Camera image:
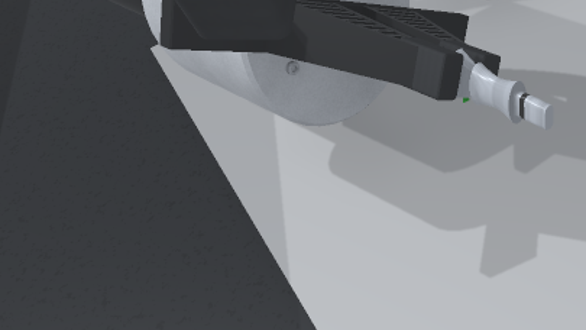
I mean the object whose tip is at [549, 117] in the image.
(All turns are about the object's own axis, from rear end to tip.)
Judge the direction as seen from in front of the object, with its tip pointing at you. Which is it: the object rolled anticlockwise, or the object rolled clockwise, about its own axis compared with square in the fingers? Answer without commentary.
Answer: Anticlockwise
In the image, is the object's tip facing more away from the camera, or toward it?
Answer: Toward
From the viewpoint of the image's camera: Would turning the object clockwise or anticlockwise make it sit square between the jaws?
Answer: Clockwise
